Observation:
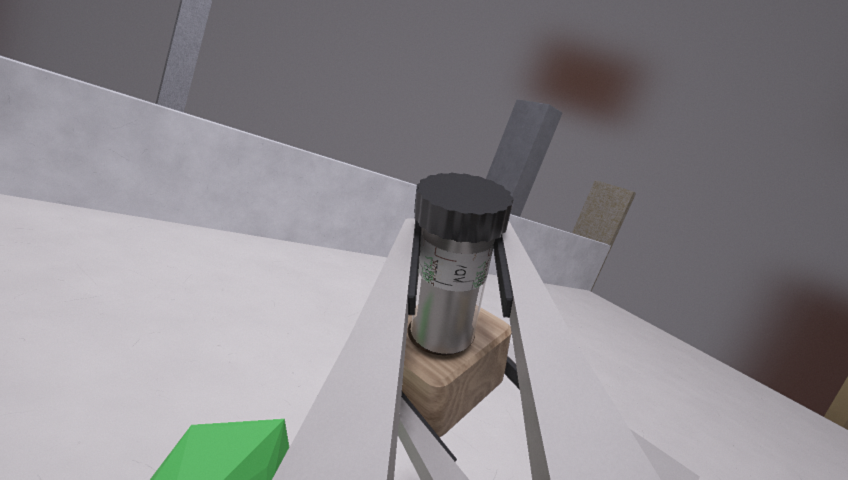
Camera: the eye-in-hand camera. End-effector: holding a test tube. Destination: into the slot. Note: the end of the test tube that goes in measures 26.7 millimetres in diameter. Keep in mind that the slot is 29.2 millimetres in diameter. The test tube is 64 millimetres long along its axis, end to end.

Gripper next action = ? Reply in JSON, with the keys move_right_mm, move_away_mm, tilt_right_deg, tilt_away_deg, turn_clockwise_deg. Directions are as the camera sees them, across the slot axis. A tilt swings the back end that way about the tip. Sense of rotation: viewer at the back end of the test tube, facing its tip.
{"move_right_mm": -0.5, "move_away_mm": 4.9, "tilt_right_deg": -4, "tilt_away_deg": 2, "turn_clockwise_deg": 0}
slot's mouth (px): x=441, y=331
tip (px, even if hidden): x=442, y=331
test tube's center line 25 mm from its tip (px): x=450, y=283
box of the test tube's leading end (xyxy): [413, 312, 470, 352]
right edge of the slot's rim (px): x=475, y=333
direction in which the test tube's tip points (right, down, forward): [-0.11, 0.86, 0.50]
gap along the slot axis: 3.9 mm
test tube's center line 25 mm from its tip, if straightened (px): x=446, y=281
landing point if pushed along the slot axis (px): x=441, y=338
